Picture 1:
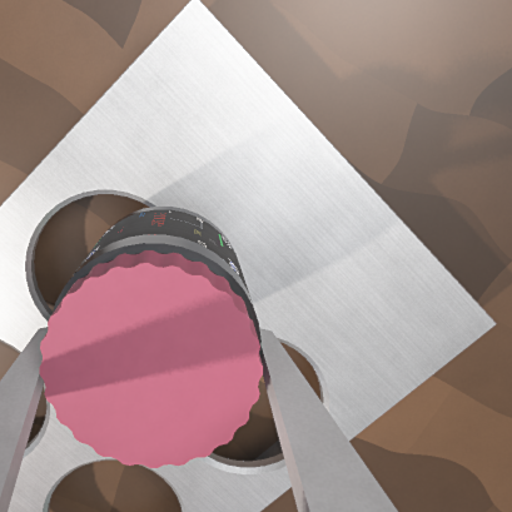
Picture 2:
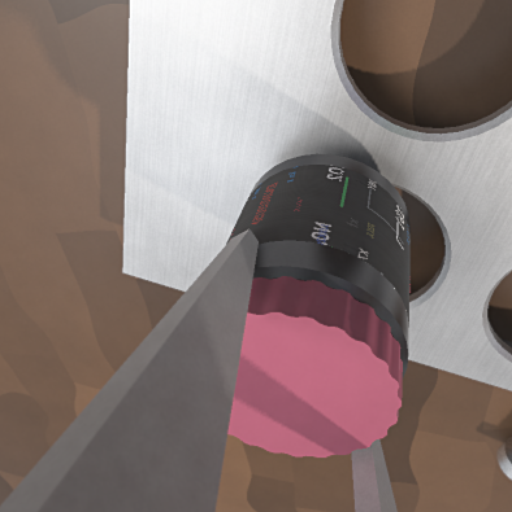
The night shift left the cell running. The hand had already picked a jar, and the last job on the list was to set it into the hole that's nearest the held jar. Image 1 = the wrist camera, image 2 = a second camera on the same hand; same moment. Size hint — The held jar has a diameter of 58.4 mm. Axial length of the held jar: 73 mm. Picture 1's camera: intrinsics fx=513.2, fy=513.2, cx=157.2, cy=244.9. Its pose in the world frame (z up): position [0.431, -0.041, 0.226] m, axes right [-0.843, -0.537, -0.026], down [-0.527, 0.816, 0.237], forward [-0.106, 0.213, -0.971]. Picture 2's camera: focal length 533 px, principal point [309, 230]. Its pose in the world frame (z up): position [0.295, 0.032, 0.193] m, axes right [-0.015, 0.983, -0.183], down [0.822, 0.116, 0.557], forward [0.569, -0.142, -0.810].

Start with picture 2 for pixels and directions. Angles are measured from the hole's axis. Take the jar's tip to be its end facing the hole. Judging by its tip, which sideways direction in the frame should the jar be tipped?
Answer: Right
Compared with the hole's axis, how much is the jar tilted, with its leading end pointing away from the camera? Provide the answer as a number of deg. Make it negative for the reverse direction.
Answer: -1.4
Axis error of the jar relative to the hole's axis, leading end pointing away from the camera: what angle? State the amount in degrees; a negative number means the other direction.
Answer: -1.4
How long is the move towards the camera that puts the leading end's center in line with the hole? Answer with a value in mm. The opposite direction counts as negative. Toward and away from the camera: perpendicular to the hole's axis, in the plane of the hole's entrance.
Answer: -17.7
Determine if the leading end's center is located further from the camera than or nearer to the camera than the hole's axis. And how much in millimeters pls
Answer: Nearer, 17.7 mm
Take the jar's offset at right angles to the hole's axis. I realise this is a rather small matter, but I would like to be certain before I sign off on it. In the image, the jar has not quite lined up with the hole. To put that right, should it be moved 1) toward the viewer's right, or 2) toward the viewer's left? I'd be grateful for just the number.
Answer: 1
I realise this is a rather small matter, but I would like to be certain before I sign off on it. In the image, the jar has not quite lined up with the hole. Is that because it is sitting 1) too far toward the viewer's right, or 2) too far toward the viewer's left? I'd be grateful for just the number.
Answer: 2
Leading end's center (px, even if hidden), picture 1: [164, 280]
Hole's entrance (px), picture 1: [107, 272]
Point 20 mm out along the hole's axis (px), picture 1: [100, 287]
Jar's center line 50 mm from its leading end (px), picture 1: [155, 333]
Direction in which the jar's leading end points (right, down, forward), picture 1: [0.06, -0.24, 0.97]
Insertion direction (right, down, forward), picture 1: [0.03, -0.24, 0.97]
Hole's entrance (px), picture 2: [362, 253]
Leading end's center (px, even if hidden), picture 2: [326, 224]
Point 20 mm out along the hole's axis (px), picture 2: [356, 286]
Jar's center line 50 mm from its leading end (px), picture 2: [303, 326]
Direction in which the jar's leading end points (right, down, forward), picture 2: [0.16, -0.58, 0.80]
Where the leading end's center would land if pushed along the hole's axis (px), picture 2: [331, 208]
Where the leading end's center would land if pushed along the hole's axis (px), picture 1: [164, 271]
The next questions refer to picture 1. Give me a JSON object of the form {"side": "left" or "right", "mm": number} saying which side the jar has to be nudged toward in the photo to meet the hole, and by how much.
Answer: {"side": "left", "mm": 22.6}
